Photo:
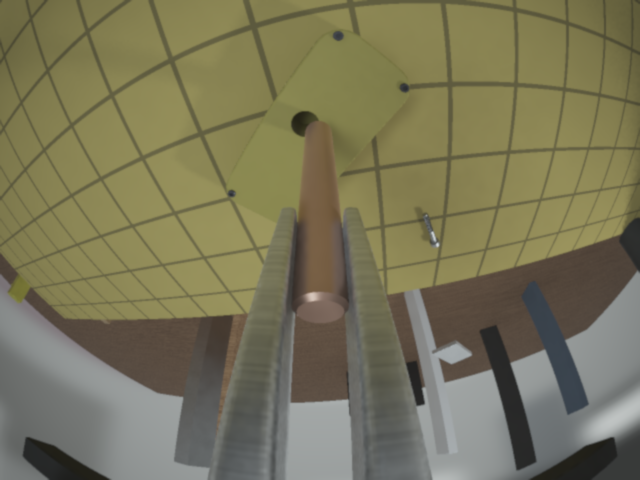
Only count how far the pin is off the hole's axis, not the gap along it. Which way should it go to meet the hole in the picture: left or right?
Left
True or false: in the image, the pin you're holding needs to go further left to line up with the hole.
True
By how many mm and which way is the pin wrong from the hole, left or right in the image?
6.2 mm right
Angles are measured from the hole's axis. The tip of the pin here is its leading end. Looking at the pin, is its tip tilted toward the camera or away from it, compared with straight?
toward
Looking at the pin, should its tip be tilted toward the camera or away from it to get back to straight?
away
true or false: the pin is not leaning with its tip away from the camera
true
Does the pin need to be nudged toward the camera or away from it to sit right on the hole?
Toward it
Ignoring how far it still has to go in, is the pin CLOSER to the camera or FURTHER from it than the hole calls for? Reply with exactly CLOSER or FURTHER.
FURTHER
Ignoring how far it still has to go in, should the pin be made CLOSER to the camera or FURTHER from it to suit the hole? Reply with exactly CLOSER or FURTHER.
CLOSER
